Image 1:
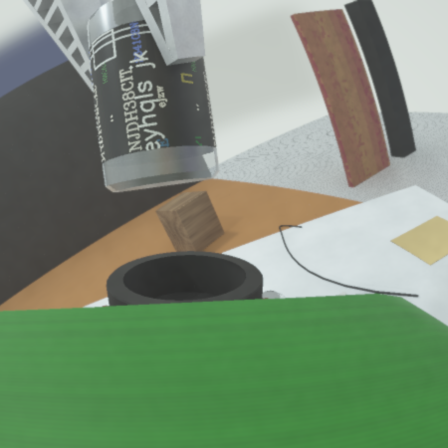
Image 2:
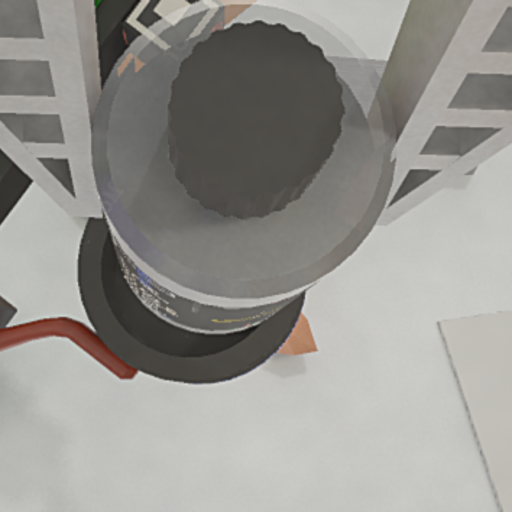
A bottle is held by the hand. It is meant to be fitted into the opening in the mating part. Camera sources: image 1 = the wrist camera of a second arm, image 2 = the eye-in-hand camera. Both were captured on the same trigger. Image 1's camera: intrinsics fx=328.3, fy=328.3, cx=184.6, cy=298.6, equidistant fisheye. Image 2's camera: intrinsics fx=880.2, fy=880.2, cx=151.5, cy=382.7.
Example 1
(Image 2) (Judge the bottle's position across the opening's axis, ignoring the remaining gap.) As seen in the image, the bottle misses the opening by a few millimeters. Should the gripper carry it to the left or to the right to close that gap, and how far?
To the left, 7.9 mm
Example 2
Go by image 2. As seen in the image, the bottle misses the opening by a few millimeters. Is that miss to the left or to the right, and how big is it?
To the right, 7.9 mm
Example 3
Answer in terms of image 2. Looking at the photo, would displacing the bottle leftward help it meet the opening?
Yes
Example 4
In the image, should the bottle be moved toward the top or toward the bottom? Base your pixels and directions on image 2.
Bottom
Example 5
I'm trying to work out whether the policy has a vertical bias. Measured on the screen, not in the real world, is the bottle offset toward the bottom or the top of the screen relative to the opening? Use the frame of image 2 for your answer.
Top
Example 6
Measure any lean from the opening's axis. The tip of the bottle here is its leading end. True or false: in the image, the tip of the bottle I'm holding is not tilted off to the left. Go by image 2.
False
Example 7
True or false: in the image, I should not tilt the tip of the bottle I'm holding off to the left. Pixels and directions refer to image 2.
True
